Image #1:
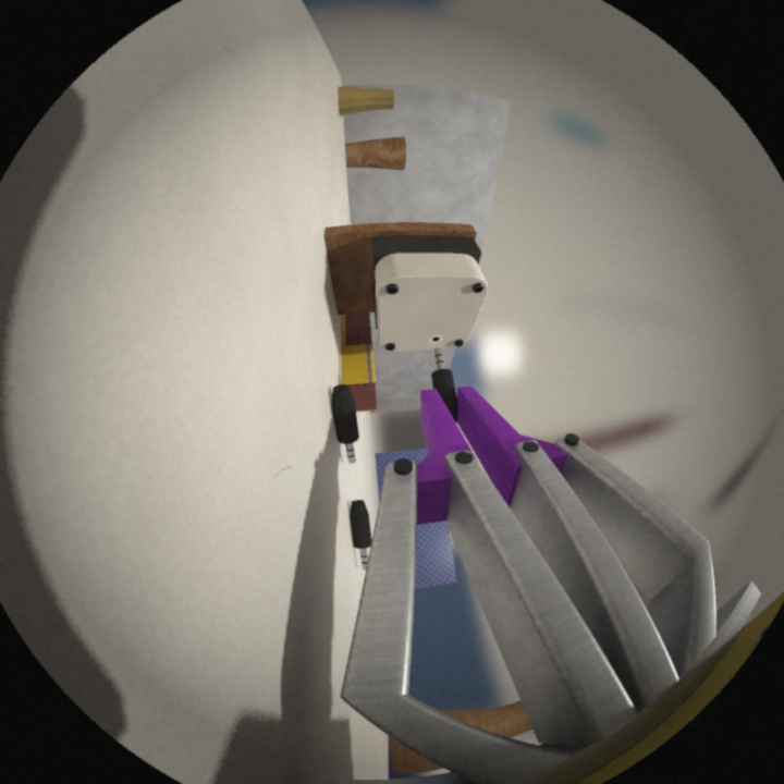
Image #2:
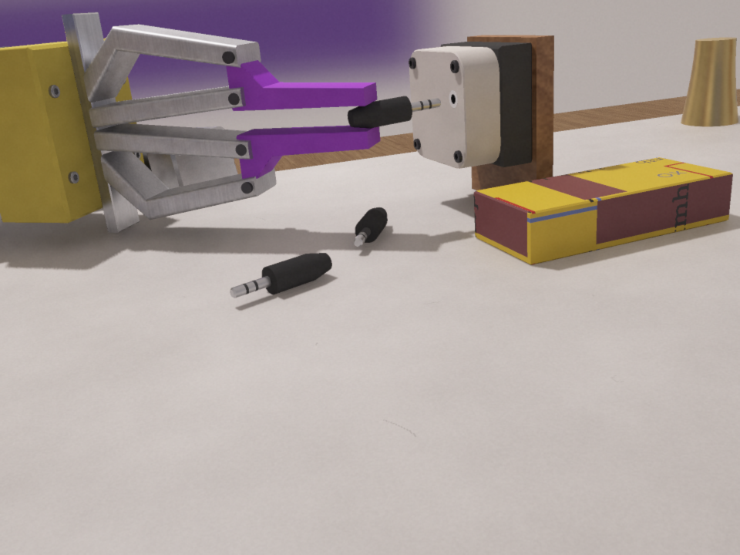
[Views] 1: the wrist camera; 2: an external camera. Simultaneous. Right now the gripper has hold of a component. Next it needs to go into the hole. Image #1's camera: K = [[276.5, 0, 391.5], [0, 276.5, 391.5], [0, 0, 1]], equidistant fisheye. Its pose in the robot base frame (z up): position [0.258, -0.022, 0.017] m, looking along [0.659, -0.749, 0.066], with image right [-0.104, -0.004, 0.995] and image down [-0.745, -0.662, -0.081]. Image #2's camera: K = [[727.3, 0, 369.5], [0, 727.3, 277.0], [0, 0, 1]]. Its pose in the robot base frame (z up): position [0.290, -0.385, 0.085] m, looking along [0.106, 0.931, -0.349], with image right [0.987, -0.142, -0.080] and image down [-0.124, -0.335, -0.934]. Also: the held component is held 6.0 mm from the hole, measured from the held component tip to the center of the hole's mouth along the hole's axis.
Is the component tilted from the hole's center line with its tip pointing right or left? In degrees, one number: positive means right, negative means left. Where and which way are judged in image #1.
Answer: 2
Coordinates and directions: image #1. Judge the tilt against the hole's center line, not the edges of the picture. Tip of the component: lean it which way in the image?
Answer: Left
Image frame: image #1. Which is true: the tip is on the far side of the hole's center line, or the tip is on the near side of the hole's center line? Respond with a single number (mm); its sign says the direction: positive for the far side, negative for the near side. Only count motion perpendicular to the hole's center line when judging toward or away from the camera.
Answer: 0
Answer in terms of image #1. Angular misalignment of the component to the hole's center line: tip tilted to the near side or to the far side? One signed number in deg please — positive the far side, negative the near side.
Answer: 1
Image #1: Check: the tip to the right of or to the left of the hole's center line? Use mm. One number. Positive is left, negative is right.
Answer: 0
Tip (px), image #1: (437, 348)
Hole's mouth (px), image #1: (435, 339)
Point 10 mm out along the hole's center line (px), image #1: (439, 356)
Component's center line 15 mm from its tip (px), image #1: (442, 376)
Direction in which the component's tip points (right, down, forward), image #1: [-0.06, -0.89, 0.46]
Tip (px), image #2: (439, 102)
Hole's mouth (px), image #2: (453, 99)
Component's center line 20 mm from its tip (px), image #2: (392, 111)
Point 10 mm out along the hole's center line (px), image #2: (430, 102)
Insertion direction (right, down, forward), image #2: [0.92, -0.20, 0.33]
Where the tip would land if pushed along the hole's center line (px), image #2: (453, 100)
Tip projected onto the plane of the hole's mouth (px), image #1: (434, 338)
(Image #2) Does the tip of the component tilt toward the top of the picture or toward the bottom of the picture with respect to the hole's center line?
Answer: Up
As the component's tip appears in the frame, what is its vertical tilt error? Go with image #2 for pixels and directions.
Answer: Tip tilted up
